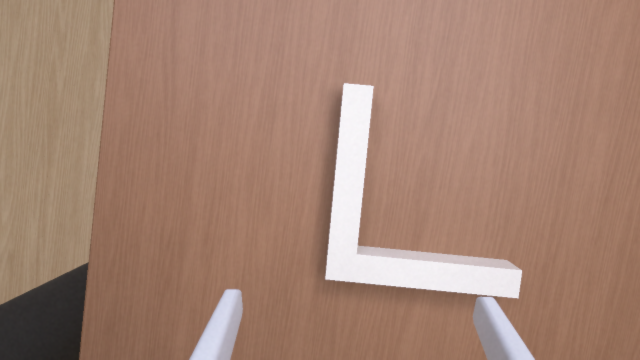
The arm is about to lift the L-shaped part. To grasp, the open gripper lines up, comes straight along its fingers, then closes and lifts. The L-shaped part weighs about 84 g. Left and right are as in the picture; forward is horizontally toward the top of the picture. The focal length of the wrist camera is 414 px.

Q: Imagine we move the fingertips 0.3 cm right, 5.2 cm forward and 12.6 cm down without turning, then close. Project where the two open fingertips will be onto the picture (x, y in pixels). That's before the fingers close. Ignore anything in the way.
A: (286, 150) and (414, 153)

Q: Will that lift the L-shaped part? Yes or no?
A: Yes

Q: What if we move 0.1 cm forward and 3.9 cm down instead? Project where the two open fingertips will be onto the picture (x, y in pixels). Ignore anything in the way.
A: (260, 267) and (445, 272)

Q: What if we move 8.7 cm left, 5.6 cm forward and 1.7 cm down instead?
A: (32, 145) and (240, 150)

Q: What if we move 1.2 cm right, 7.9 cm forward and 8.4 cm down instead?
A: (295, 102) and (449, 104)

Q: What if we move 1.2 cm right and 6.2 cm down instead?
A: (291, 255) and (455, 259)

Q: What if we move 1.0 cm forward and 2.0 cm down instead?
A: (252, 259) and (458, 265)

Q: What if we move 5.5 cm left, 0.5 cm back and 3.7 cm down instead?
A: (140, 278) and (322, 283)
